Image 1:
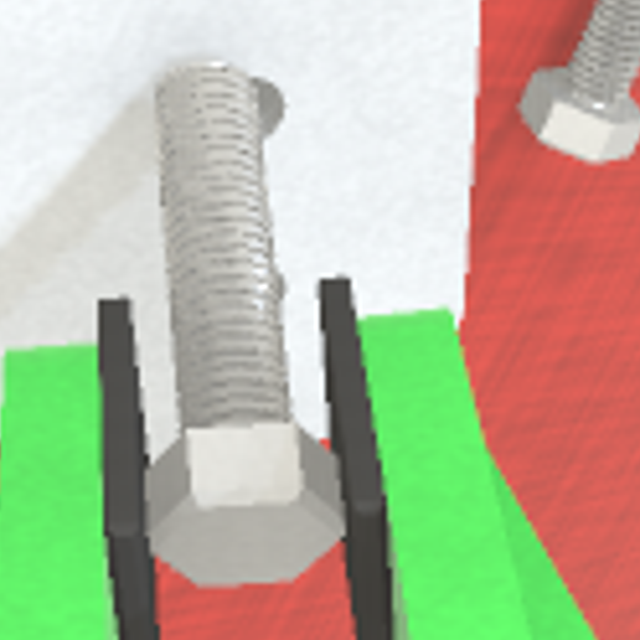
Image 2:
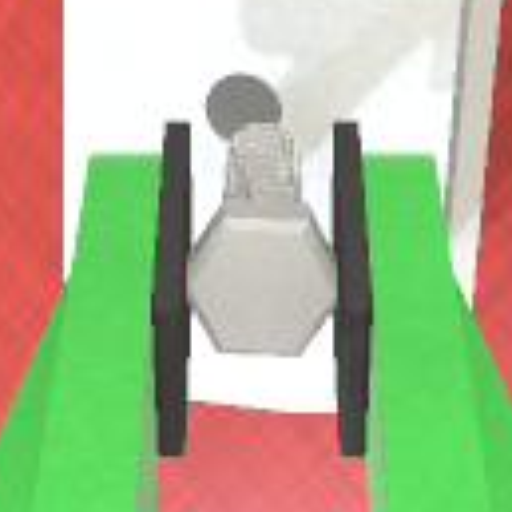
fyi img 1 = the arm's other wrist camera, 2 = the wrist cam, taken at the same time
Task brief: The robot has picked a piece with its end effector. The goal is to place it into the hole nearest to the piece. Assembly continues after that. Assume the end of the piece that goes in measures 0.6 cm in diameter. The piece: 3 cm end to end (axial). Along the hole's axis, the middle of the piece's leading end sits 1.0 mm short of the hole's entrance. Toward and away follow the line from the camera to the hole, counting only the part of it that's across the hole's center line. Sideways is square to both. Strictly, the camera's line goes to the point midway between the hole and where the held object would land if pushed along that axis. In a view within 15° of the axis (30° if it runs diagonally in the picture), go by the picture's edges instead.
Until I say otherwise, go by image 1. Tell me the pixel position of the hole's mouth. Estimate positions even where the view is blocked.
[233, 115]
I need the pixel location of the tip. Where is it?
[204, 91]
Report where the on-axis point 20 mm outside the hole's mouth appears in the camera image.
[324, 370]
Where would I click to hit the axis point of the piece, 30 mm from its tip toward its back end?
[247, 544]
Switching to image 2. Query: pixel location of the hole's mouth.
[243, 110]
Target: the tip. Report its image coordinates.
[262, 156]
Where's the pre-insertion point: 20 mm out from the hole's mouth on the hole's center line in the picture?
[192, 210]
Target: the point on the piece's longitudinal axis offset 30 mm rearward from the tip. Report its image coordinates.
[262, 291]
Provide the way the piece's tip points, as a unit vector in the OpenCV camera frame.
[0.00, -0.27, 0.96]
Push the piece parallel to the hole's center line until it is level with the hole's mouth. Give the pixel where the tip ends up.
[264, 152]
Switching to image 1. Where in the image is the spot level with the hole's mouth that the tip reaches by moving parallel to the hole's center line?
[200, 79]
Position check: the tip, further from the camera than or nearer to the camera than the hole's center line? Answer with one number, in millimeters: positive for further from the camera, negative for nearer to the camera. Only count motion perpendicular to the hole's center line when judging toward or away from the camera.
-3.8
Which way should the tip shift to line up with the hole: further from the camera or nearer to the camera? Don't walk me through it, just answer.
further
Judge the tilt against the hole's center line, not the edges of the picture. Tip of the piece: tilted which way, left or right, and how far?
10.5° to the right
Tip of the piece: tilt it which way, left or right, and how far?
10.5° to the left
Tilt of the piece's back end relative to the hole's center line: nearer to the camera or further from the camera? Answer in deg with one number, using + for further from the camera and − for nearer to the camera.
4.0
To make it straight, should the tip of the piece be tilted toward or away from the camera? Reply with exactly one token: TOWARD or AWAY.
AWAY
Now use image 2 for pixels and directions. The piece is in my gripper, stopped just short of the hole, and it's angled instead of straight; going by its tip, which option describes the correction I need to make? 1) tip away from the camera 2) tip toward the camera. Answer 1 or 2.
2
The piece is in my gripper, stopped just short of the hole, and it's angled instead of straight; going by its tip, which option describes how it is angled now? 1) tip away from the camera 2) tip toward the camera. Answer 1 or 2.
1
